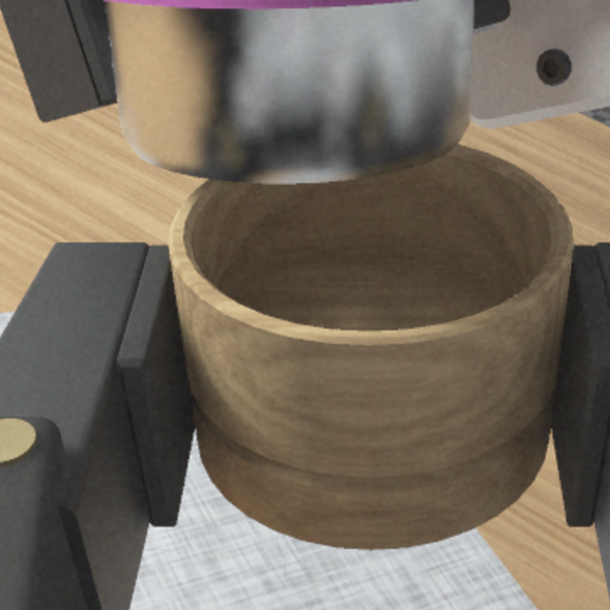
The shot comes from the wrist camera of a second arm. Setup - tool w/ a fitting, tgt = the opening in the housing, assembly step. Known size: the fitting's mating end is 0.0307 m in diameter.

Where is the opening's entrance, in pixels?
(371,222)
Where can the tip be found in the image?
(298,133)
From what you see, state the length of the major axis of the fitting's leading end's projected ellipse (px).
329 px
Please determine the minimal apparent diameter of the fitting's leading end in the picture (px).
88 px
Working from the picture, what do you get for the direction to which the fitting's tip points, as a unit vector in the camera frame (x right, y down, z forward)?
[0.01, 0.88, 0.47]
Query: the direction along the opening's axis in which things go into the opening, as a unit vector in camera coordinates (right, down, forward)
[0.00, 0.78, 0.63]
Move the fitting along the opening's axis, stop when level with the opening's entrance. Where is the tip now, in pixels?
(302,209)
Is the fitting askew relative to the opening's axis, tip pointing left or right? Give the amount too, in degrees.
0 deg
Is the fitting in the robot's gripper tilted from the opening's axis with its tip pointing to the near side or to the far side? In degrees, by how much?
near side, 11 deg
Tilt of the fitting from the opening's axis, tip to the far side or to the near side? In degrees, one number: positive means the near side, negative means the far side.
11
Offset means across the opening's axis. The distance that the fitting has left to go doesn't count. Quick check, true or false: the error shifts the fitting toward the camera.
False
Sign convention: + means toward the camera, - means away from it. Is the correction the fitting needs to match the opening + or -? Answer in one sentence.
The correction is +.
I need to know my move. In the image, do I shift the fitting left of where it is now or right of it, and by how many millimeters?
Right of it, 6 mm
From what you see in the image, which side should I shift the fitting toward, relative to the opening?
The right
